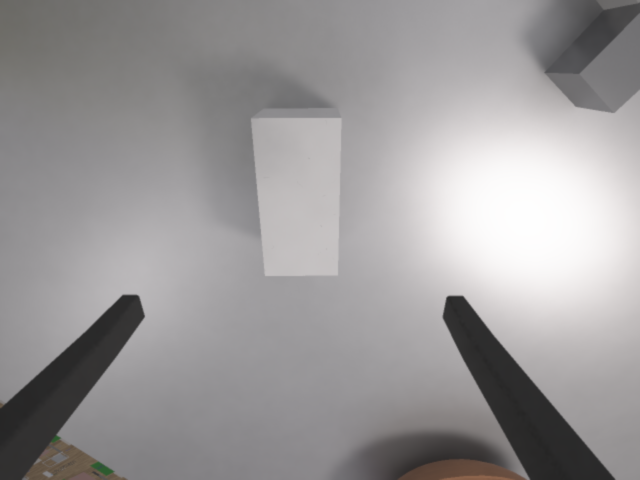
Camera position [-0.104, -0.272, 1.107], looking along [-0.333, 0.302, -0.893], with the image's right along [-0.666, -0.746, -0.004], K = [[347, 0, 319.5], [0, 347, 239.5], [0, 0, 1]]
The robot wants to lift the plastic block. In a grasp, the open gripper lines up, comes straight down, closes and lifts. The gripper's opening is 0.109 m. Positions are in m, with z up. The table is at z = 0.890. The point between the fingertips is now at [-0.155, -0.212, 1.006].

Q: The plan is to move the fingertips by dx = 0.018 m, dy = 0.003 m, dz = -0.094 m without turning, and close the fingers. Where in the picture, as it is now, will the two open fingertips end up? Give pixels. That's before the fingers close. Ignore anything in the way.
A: [188, 192] and [372, 192]

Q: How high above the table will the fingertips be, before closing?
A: 0.021 m

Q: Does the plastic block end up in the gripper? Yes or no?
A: Yes
